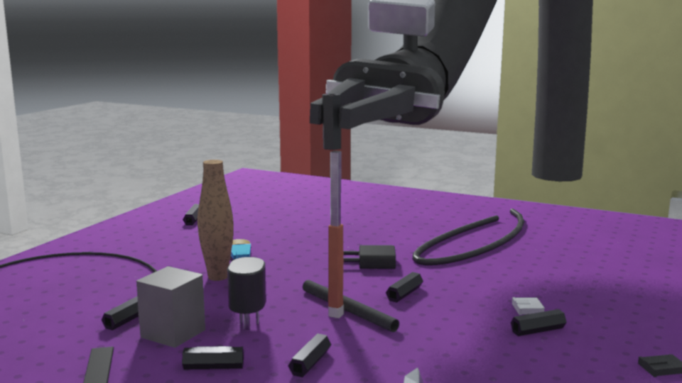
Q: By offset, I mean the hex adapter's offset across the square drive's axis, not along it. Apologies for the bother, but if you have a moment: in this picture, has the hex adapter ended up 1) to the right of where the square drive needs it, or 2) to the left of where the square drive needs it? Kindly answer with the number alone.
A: 2

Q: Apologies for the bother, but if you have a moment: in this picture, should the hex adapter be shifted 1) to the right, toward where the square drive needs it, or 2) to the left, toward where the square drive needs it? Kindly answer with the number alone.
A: 1
